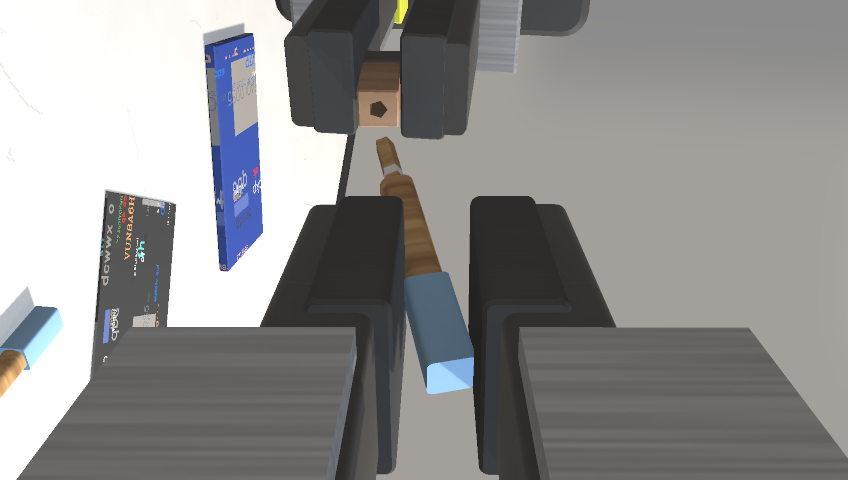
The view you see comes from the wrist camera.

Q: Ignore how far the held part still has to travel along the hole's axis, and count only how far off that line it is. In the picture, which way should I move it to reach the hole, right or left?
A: left
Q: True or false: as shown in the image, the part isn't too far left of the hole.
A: True
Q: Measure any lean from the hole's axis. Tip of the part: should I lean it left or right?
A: Right.
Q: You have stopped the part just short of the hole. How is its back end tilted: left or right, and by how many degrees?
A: Right, 13°
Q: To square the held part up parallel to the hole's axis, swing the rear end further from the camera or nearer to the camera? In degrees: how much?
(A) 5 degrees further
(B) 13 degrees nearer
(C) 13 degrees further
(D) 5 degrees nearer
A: D
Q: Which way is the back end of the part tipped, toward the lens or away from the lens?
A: Away from the lens
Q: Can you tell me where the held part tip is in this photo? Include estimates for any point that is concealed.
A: (383, 143)
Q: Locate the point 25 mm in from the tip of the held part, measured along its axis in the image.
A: (407, 224)
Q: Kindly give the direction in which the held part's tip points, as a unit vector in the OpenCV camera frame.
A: [-0.20, -0.66, 0.73]
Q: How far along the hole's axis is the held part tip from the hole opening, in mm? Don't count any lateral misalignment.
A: 15.6 mm
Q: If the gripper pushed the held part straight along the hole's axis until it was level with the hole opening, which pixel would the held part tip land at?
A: (387, 109)
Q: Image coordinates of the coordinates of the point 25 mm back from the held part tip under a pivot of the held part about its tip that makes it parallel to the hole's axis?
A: (376, 212)
